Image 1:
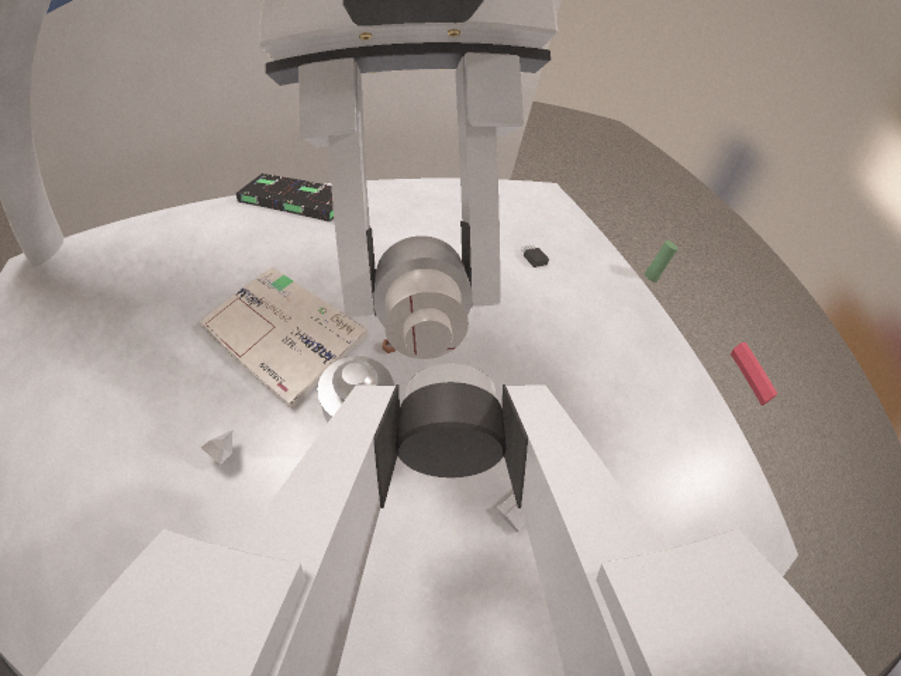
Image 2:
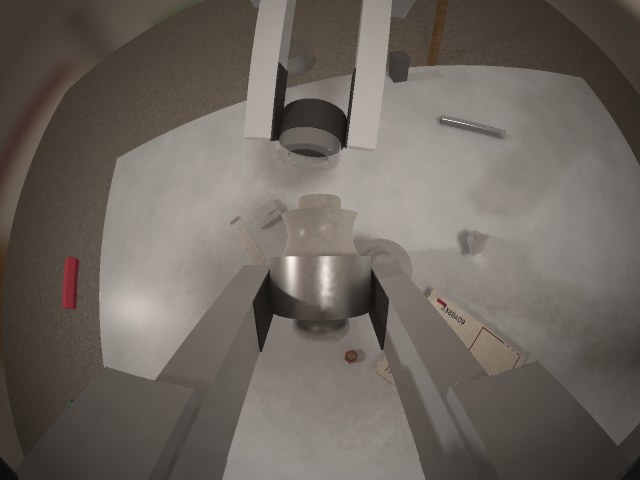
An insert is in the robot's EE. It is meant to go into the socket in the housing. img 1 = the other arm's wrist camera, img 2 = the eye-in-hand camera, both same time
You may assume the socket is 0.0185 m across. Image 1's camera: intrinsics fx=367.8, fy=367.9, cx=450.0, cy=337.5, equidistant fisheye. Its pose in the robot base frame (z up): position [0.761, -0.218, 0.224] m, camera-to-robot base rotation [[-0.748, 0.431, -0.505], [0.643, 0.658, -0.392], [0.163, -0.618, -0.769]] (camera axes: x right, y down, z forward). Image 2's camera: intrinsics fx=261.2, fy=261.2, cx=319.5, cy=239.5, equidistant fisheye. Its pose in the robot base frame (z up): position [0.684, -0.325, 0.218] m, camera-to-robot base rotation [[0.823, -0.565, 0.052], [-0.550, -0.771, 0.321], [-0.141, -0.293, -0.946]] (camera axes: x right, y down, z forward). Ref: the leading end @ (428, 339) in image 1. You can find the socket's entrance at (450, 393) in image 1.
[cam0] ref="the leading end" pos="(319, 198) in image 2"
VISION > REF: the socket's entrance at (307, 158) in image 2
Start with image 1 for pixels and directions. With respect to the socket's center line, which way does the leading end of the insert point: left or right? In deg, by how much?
8° right
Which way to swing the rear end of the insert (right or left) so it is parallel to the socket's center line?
Right
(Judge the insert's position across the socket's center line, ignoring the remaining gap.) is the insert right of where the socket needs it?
no
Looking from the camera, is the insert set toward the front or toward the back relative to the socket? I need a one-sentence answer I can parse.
It is set toward the front.
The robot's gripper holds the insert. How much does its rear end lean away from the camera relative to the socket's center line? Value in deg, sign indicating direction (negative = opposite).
3
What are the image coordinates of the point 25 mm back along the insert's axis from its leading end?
(423, 302)
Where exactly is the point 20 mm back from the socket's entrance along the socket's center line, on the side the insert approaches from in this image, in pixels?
(450, 351)
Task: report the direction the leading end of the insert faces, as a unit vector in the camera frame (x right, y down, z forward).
[0.13, 0.63, -0.77]
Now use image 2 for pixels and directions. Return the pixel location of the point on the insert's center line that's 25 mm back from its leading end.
(320, 257)
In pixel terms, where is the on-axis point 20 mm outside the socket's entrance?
(301, 198)
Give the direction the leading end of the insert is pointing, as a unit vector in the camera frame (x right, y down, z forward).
[-0.01, -1.00, 0.07]
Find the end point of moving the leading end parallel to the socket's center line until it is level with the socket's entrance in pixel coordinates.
(325, 155)
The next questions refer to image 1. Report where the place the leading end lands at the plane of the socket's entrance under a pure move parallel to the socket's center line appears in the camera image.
(425, 383)
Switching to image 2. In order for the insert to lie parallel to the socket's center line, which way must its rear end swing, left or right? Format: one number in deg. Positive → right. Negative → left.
-8
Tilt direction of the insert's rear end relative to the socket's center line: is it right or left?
Right
